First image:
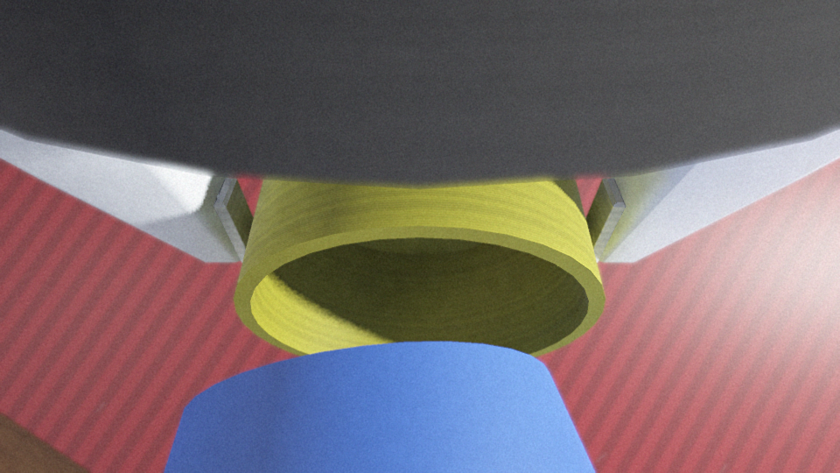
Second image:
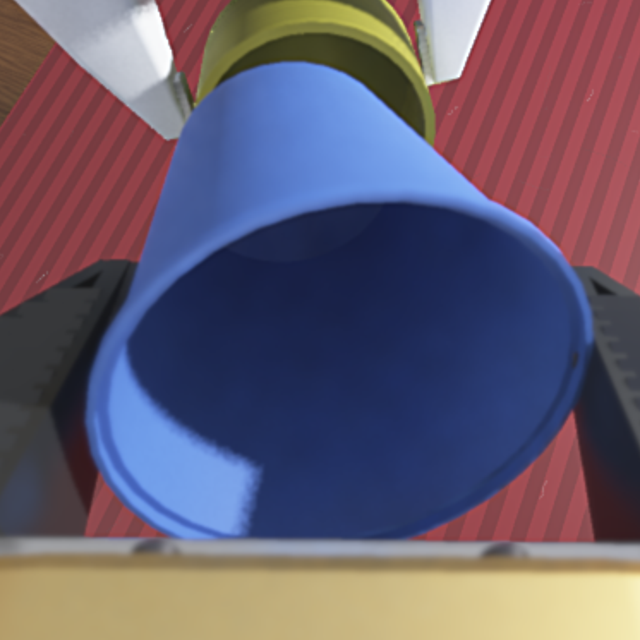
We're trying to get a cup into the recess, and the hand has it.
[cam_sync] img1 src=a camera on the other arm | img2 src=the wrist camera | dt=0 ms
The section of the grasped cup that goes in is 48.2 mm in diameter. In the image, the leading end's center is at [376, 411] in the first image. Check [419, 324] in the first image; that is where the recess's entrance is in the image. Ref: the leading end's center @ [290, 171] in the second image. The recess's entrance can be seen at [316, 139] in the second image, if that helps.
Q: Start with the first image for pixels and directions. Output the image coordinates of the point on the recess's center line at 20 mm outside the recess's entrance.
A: [419, 467]
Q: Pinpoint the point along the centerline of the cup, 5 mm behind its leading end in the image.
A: [379, 451]
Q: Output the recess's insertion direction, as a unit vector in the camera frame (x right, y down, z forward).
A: [0.00, -0.83, 0.55]
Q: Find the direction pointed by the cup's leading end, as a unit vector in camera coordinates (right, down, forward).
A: [-0.13, -0.80, 0.58]
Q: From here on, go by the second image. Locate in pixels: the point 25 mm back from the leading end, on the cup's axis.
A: [308, 235]
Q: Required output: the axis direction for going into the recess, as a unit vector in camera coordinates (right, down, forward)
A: [-0.11, -0.63, 0.77]
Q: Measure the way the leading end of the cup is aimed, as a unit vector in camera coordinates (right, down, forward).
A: [-0.22, -0.57, 0.79]
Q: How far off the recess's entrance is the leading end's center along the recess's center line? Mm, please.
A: 13 mm
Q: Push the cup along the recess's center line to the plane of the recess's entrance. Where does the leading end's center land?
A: [289, 139]
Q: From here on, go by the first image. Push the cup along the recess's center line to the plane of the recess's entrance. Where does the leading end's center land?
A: [381, 320]
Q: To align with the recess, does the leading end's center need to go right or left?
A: Right
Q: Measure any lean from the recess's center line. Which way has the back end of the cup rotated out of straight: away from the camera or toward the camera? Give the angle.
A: Toward the camera, 3°
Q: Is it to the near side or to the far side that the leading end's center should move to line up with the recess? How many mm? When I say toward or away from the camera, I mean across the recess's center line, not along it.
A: Far side, 1 mm
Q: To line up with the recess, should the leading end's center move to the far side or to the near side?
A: Far side
